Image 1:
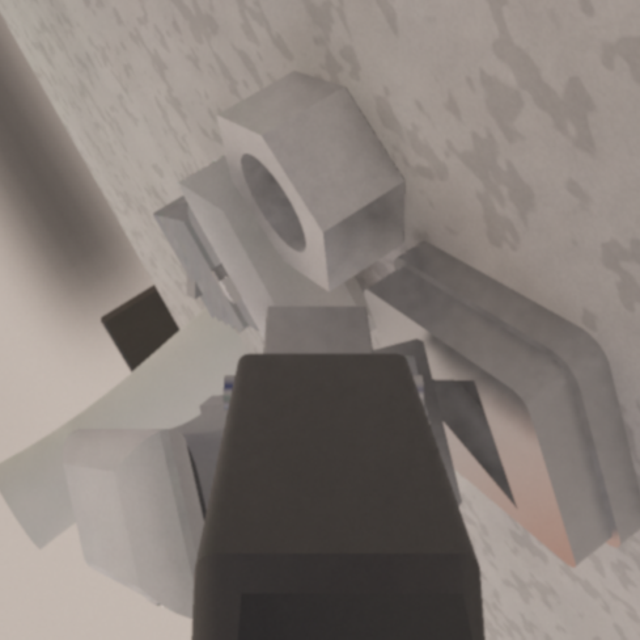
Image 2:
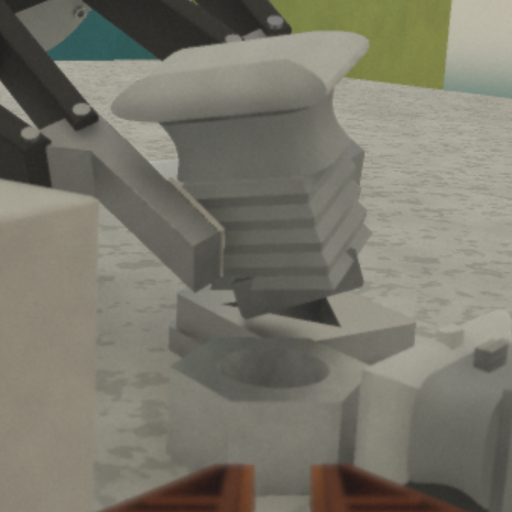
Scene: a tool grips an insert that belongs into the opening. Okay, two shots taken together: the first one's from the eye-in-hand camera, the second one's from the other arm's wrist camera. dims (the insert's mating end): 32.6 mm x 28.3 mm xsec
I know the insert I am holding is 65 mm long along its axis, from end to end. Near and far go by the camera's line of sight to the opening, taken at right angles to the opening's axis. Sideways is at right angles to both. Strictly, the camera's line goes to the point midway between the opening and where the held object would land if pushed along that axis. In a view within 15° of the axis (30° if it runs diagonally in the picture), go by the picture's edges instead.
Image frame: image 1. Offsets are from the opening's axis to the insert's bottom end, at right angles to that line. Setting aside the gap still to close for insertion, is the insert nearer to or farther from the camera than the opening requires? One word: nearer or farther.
farther

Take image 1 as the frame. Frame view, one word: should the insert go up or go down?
down

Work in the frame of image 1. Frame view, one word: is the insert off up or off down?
up

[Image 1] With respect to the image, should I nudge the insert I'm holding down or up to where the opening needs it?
down

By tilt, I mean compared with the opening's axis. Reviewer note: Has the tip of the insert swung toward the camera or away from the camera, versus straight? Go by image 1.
The tip has swung 16° away from the camera.

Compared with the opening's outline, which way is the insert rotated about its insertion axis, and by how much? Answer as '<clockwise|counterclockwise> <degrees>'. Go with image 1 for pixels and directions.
counterclockwise 29

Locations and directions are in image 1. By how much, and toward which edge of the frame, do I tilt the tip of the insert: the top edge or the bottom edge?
15° toward the top edge
